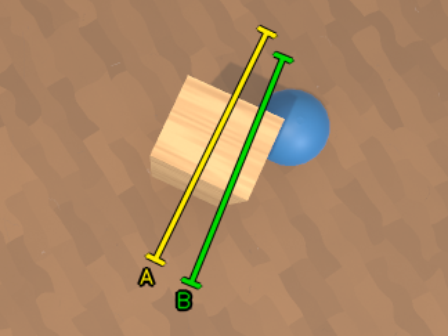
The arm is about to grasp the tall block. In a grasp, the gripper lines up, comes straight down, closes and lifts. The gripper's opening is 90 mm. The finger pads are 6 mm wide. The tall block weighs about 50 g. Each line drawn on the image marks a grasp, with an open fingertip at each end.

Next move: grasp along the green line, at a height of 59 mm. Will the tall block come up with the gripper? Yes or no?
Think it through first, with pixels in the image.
Open fingertips: (191, 282) and (283, 57)
Way in: clear.
The fingers overlap it by 21 mm from their tips.
Width at the pads: 30 mm
Once gripped, the pads press on it head-on.
Weight: about 50 g
Center of mass: (205, 152), 12 mm horizontally from the middle of where it's gripped
The pads can hold that.
Answer: Yes
